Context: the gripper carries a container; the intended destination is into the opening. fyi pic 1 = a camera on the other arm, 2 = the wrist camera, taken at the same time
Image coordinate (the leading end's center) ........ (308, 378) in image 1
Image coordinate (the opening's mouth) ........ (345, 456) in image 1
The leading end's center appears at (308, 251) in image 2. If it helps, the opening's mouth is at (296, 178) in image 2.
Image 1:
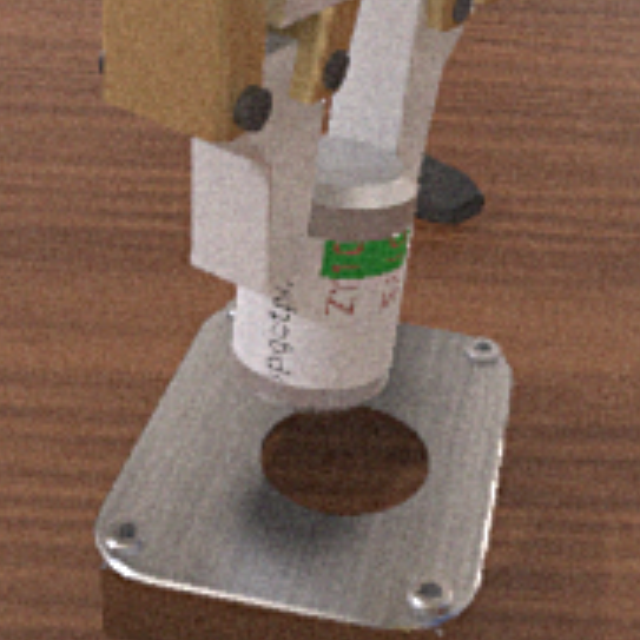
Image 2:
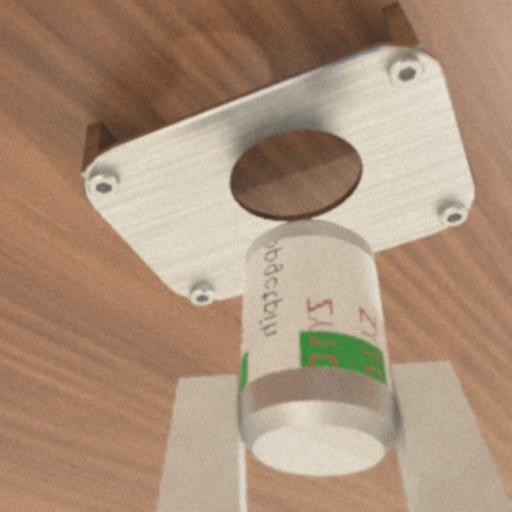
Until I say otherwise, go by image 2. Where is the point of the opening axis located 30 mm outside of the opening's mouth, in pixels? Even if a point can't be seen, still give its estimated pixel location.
(330, 339)
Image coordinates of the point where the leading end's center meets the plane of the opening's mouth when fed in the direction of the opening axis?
(298, 202)
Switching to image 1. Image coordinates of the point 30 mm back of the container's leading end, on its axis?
(335, 170)
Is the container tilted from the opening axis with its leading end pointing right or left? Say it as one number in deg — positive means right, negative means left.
-3.3
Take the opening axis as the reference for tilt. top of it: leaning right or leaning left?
right
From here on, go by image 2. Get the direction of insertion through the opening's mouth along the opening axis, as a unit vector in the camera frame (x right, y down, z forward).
[-0.08, -0.65, 0.75]
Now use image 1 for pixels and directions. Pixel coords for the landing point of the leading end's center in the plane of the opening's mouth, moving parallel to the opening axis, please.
(304, 440)
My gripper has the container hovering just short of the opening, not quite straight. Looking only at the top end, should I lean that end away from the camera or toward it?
Toward the camera.
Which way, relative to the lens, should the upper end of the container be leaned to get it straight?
Toward the lens
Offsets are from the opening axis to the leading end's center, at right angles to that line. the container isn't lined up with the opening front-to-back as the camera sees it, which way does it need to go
forward, toward the camera
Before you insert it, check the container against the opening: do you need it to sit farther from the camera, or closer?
Closer
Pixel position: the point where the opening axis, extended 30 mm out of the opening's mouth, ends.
(360, 270)
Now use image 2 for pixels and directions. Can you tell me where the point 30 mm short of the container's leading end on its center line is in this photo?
(317, 440)
